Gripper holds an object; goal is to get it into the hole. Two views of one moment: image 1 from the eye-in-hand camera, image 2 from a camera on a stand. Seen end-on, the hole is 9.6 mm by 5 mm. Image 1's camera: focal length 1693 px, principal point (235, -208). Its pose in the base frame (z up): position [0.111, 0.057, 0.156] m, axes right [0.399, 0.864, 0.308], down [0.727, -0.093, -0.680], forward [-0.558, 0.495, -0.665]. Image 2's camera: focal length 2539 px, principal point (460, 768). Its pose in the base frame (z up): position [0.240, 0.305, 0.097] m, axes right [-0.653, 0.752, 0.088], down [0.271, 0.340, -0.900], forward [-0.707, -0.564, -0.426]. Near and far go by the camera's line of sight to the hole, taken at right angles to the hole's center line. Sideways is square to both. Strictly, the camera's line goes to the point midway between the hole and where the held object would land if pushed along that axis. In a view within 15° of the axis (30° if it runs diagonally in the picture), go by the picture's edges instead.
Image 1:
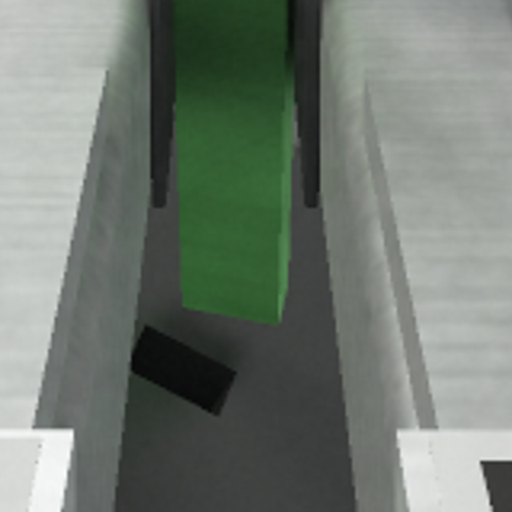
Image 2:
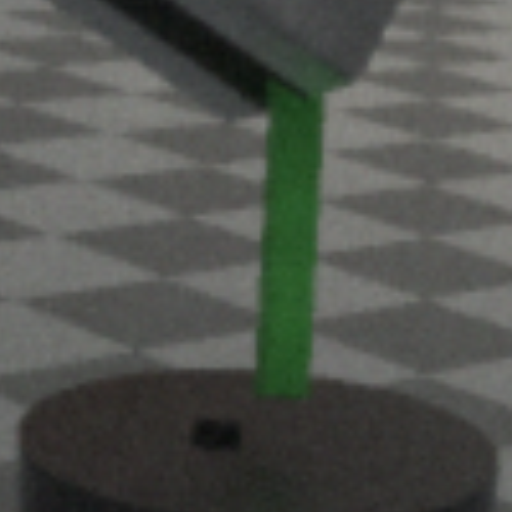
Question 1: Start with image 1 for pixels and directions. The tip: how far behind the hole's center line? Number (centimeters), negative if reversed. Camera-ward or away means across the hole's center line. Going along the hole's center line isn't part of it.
0.7
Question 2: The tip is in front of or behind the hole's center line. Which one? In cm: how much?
behind, 0.7 cm
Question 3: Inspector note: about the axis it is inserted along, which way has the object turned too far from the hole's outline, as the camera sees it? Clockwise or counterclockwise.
counterclockwise
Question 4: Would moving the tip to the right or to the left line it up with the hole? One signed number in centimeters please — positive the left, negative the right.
0.0
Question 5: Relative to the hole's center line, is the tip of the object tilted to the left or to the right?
right
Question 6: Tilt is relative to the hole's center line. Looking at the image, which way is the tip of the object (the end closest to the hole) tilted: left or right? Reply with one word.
right
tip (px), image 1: (235, 296)
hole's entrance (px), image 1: (181, 370)
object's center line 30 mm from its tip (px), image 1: (235, 75)
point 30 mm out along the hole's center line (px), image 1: (288, 202)
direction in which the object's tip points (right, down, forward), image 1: [0.00, 0.79, 0.61]
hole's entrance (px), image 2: (216, 435)
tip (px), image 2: (281, 396)
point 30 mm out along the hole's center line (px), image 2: (231, 145)
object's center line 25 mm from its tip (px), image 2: (293, 148)
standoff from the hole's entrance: 0.5 cm
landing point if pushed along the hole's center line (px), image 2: (278, 443)
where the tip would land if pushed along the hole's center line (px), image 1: (218, 321)
